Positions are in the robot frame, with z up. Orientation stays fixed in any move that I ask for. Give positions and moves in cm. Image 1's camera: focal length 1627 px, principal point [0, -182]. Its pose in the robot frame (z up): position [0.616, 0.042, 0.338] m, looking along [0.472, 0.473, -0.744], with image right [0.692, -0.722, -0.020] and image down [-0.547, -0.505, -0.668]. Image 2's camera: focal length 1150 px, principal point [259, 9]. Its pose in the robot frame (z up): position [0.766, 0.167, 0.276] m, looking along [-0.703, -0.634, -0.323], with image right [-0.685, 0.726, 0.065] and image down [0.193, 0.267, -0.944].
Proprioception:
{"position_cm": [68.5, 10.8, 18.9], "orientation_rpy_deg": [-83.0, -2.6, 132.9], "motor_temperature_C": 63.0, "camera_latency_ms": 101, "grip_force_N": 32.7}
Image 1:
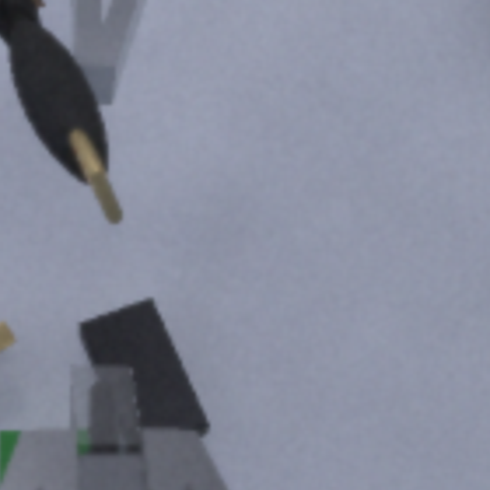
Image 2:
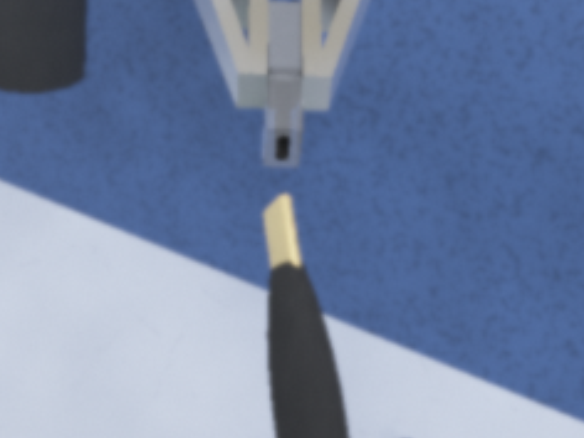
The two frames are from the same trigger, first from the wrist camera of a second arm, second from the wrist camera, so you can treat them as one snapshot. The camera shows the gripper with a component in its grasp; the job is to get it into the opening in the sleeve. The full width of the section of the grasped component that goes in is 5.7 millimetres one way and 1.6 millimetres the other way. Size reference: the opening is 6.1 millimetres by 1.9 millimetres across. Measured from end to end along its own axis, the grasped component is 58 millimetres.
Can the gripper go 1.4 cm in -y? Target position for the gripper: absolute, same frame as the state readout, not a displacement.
[68.5, 9.4, 18.9]
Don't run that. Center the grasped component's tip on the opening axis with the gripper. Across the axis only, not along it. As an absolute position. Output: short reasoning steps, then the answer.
Now at [68.5, 10.8, 18.9]
Move by [-0.5, -0.2, -0.9]
x: 68.5 - 0.5 = 68.0
y: 10.8 - 0.2 = 10.6
z: 18.9 - 0.9 = 18.0
=> [68.0, 10.6, 18.0]
